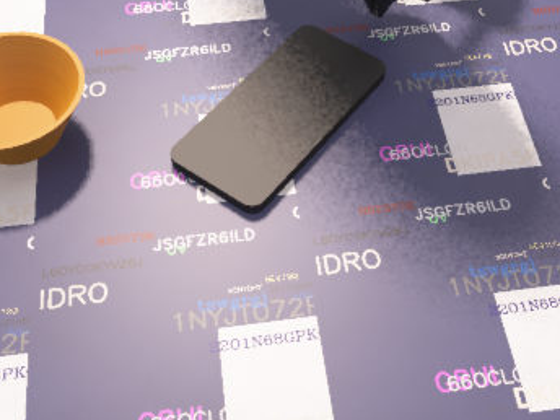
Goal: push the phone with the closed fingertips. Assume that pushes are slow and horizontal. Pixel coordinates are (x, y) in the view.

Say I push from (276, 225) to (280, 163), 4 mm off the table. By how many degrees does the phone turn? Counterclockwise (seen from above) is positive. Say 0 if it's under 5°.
-10
